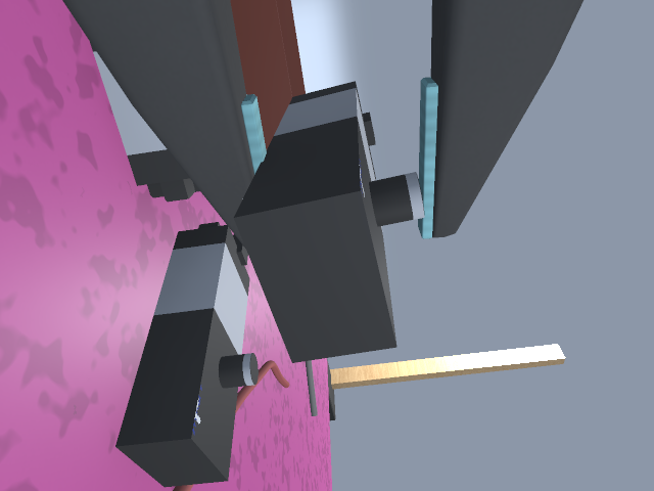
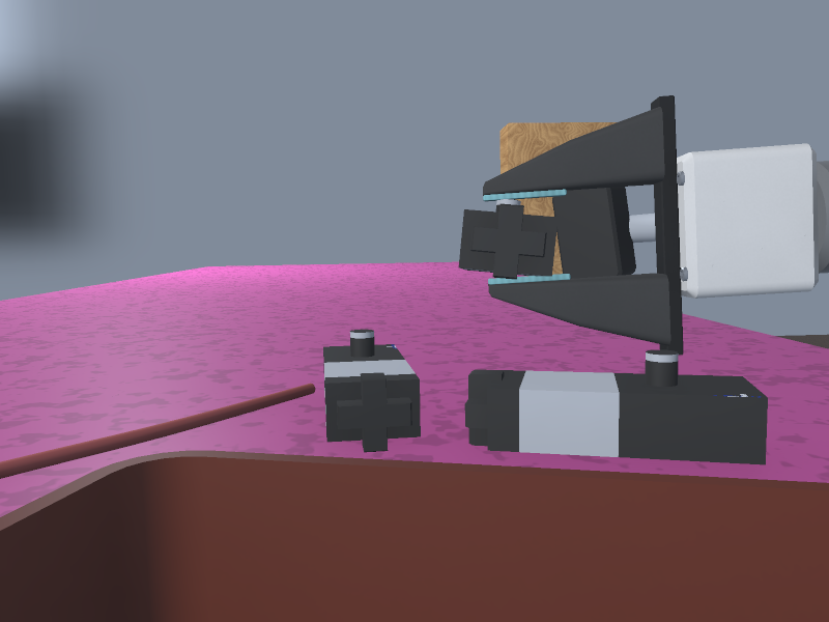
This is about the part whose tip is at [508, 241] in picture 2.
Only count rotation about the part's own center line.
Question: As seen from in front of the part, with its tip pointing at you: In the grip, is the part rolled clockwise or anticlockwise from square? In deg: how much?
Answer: 9° clockwise
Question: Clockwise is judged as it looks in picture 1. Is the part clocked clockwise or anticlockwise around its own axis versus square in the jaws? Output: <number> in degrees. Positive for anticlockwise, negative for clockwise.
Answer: 9
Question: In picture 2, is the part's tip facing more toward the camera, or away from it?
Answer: toward
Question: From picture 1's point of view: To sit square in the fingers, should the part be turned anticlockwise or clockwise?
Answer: clockwise
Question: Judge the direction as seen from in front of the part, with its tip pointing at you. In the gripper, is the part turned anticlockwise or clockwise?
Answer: clockwise
